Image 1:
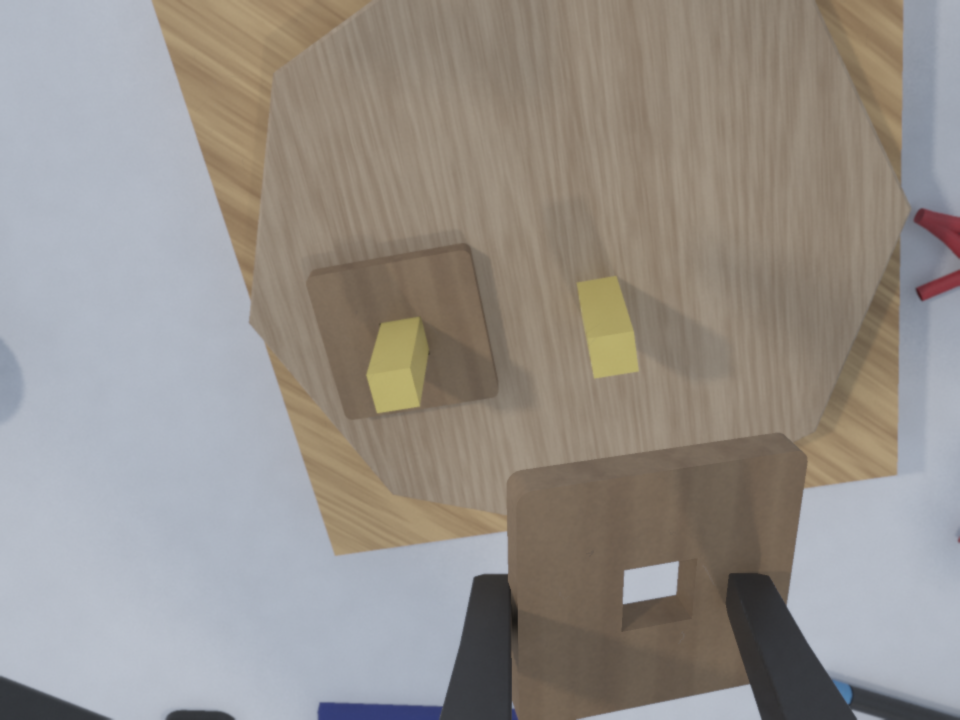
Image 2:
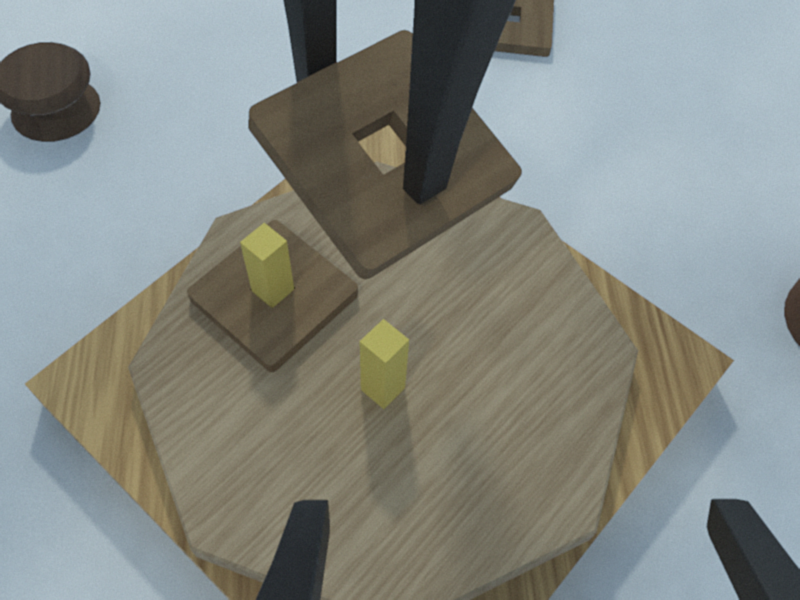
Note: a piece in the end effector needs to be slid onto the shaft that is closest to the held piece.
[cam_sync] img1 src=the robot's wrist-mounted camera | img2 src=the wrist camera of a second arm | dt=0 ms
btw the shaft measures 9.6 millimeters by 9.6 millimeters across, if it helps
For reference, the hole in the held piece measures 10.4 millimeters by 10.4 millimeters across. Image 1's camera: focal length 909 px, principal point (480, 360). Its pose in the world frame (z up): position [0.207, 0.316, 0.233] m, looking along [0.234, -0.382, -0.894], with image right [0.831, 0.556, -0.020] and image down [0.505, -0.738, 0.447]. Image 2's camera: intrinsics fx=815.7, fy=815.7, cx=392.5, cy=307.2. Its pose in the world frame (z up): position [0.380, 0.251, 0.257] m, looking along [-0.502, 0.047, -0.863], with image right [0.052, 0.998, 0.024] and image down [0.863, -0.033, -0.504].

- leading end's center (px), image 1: (643, 571)
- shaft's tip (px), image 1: (613, 355)
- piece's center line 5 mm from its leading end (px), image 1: (657, 593)
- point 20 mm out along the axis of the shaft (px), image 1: (625, 401)
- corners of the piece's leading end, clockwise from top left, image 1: (505, 470), (788, 429), (758, 654), (509, 703)
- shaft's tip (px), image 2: (384, 340)
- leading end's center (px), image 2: (383, 156)
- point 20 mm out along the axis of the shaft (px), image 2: (385, 303)
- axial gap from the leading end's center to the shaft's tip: 72 mm
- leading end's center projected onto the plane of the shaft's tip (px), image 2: (380, 328)
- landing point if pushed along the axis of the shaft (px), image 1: (596, 349)

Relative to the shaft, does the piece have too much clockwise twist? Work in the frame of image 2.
Yes.

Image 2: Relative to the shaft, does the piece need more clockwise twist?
No.

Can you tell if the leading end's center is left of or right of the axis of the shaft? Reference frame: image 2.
left

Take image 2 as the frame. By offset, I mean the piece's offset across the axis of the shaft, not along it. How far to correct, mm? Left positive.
-1 mm

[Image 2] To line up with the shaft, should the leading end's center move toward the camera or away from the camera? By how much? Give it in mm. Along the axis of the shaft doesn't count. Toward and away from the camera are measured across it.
toward, 4 mm

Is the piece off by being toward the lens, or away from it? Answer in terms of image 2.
Away from the lens, 4 mm.

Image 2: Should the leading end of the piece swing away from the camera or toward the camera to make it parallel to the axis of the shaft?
toward

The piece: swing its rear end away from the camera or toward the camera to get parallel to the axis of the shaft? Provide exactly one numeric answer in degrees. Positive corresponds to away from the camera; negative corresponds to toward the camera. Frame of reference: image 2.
+10

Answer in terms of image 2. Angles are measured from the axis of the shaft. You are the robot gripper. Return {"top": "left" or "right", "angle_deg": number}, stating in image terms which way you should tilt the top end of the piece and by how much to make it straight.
{"top": "left", "angle_deg": 10}

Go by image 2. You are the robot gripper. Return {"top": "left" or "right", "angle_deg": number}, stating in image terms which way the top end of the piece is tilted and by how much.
{"top": "right", "angle_deg": 10}

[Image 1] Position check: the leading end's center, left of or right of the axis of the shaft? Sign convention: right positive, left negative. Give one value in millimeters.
-3

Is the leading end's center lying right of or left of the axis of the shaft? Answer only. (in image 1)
left
